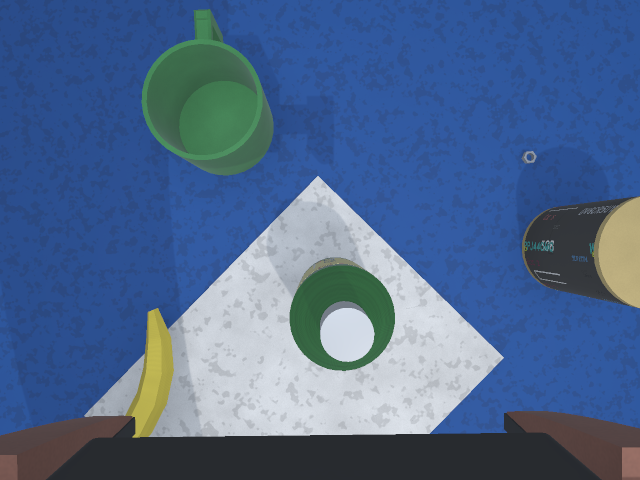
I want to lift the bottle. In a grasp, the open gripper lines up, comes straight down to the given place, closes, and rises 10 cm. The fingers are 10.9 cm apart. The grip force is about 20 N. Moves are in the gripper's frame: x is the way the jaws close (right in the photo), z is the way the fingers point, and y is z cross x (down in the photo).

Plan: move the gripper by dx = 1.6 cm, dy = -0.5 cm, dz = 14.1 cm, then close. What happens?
It's held firmly, and lifts cleanly.
